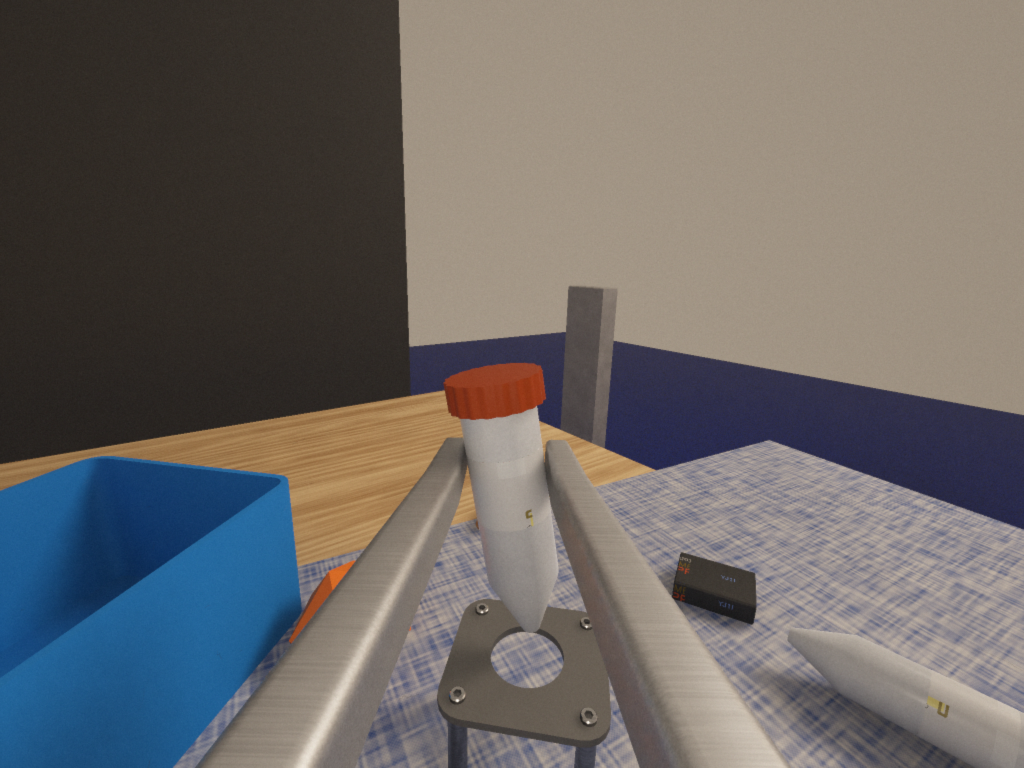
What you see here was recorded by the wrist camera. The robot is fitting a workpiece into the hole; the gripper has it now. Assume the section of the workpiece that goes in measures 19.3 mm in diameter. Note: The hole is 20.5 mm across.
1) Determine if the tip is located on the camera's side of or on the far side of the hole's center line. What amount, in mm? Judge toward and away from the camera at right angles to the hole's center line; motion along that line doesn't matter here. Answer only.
Far side, 2.0 mm
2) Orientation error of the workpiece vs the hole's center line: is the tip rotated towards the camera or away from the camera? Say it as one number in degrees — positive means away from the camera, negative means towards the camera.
0
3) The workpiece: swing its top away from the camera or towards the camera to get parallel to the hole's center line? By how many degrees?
0 degrees
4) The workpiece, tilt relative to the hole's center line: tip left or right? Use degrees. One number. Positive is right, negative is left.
10
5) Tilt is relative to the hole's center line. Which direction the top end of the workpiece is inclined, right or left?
It is inclined to the left.
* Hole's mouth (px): (527, 654)
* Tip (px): (531, 626)
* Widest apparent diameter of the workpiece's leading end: 17 px
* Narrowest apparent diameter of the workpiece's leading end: 13 px
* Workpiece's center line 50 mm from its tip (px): (505, 460)
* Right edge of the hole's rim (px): (563, 657)
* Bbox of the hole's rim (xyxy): [490, 626, 563, 688]
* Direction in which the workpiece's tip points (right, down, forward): [0.14, 0.96, 0.22]
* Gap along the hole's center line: 7.8 mm
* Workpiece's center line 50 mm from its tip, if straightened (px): (538, 460)
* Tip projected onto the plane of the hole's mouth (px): (530, 649)
